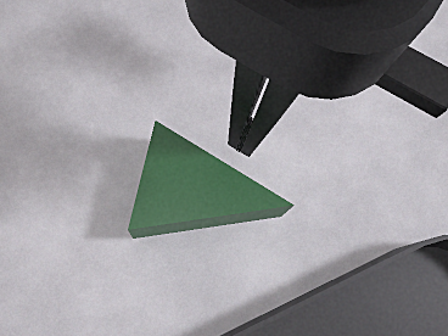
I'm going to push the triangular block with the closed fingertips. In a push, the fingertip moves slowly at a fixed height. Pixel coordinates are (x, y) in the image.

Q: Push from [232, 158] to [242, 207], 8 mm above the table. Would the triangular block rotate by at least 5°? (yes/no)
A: yes
